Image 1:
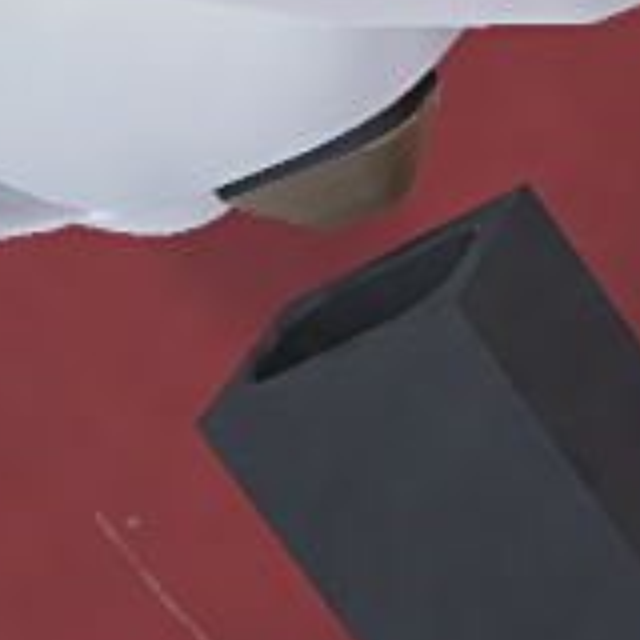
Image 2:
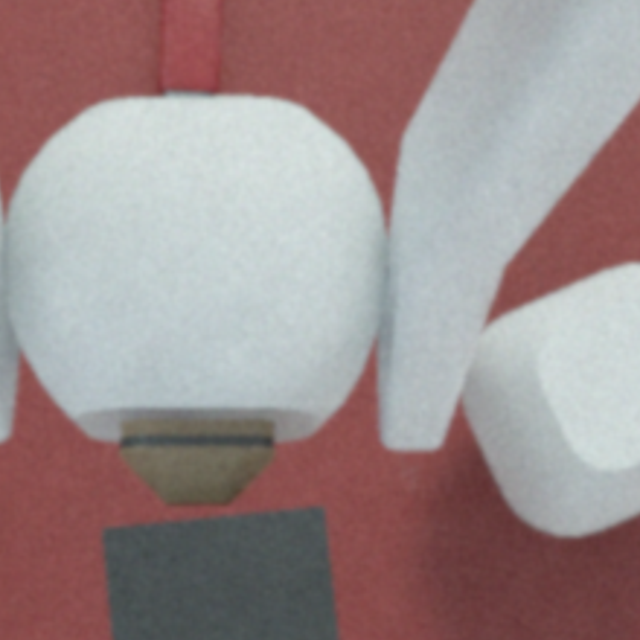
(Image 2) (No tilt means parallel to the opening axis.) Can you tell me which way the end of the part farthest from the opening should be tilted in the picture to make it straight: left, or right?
Left
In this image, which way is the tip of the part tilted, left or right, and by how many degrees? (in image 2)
Left, 6 degrees
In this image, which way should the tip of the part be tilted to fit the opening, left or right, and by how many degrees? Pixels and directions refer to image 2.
Right, 6 degrees
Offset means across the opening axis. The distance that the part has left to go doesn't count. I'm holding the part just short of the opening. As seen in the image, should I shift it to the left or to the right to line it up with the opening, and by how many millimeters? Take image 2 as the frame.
To the right, 1.2 mm
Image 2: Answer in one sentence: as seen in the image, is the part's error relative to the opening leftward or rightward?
Its error is leftward.
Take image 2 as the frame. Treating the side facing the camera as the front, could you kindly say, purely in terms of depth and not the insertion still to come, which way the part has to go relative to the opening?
Toward the front
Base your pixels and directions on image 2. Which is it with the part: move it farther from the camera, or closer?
Move it closer to the camera, 8.3 mm.
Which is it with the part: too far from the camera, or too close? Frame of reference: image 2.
Too far from the camera, 8.3 mm.
